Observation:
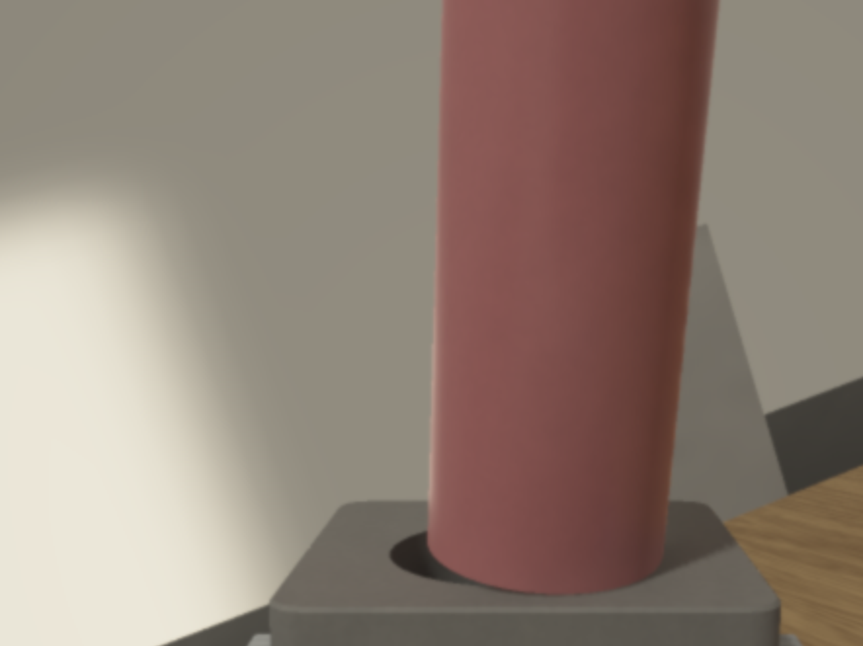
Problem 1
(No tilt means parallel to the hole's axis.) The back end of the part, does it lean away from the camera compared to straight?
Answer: No

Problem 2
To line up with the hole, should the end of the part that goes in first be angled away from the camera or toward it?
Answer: toward

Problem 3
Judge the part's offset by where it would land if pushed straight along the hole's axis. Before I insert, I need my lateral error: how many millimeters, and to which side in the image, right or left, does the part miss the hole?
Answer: 3.5 mm, right

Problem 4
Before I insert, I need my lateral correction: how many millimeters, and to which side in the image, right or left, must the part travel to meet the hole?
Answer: 3.5 mm, left

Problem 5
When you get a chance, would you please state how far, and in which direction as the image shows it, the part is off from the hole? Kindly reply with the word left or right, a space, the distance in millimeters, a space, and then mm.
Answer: right 3.5 mm

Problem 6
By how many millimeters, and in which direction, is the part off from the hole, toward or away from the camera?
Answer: 3.6 mm toward the camera

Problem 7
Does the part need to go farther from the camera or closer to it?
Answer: Farther from the camera, by 3.6 mm.

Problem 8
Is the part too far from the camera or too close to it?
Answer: Too close to the camera, by 3.6 mm.

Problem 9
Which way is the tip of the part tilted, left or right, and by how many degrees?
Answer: Left, 3 degrees

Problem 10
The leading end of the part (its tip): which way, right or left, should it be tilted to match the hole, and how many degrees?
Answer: Right, 3°
